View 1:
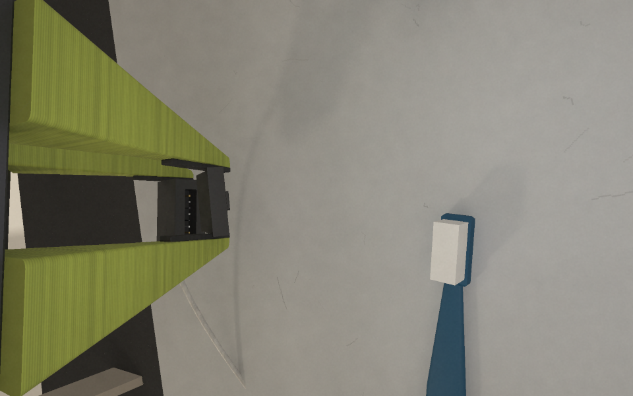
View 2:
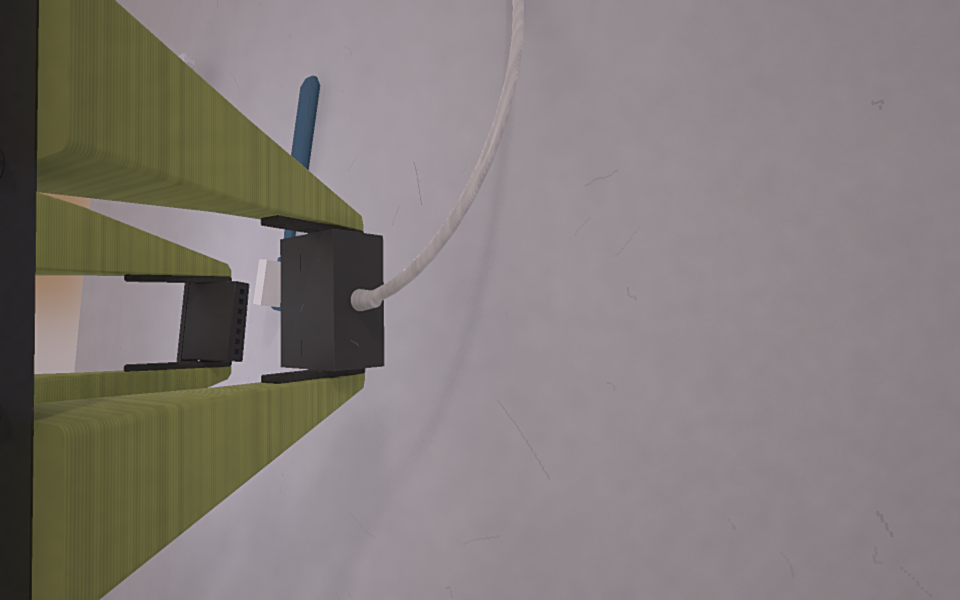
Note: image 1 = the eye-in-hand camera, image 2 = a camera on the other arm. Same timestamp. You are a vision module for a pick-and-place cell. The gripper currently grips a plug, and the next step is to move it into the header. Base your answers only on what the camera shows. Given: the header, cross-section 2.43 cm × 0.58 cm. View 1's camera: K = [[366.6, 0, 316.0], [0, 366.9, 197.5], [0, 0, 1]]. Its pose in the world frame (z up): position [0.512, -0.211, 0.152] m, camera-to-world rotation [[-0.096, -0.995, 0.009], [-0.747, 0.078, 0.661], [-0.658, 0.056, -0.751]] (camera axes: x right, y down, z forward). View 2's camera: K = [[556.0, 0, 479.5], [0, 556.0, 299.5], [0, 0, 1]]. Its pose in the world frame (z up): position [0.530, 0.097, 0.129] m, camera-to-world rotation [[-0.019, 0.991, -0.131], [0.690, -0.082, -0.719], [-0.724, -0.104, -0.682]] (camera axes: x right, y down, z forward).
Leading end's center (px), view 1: x=205, y=203
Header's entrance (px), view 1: x=190, y=214
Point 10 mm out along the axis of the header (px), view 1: x=199, y=214
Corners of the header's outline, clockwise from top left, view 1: x=185, y=188, x=196, y=189, x=196, y=239, x=184, y=239
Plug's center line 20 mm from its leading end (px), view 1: x=216, y=201
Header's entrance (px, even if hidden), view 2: x=305, y=303
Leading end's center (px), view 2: x=239, y=321
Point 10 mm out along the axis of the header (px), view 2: x=285, y=304
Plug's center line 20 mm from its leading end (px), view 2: x=194, y=321
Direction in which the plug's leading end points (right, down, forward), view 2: [0.89, -0.02, -0.45]
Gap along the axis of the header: 26.9 mm
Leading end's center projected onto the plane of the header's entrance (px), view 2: x=288, y=320
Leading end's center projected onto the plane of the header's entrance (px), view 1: x=180, y=204
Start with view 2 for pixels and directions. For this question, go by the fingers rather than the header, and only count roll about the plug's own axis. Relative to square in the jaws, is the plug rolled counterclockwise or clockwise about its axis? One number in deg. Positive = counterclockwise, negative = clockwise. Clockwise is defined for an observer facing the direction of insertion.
6
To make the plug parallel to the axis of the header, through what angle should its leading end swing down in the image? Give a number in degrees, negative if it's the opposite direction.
-1
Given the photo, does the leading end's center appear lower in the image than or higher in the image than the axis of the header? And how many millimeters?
Lower, 4.3 mm
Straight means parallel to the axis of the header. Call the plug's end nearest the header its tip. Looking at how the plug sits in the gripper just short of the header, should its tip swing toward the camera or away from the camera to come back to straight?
Its tip should swing 13° toward the camera.
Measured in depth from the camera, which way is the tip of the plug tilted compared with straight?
Away from the camera
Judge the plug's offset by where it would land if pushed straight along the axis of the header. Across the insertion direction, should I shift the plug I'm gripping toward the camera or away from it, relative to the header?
I should shift it away from the camera.
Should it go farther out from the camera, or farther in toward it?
Farther out from the camera, 5.4 mm.
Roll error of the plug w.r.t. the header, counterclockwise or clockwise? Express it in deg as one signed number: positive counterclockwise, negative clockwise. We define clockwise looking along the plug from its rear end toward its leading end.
6
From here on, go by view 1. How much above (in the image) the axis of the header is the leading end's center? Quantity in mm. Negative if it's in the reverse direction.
4.8
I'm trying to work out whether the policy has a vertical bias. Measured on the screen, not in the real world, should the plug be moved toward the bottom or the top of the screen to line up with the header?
Bottom
